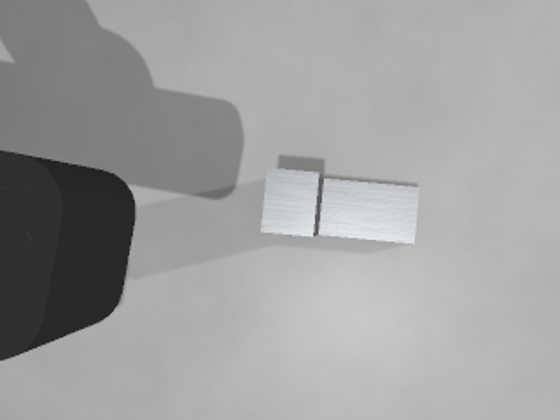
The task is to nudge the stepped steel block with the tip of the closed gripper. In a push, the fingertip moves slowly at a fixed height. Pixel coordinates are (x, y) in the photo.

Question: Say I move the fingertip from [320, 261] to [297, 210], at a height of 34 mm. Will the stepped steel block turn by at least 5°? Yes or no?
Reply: Yes
